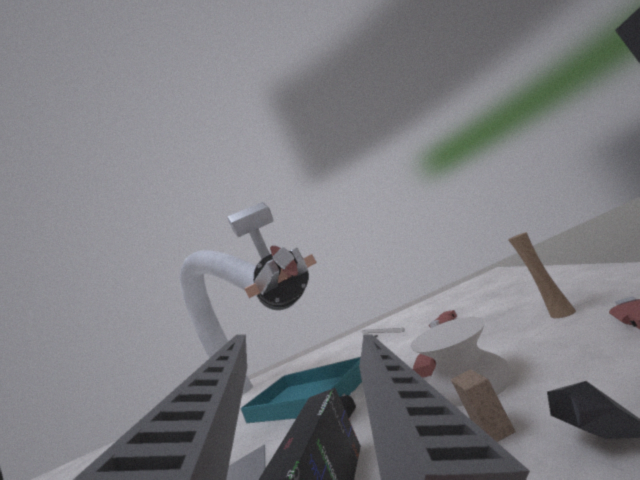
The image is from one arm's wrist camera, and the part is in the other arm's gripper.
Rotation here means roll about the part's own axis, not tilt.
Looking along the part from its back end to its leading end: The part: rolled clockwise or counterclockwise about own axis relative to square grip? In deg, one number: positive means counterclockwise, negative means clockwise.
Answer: -17
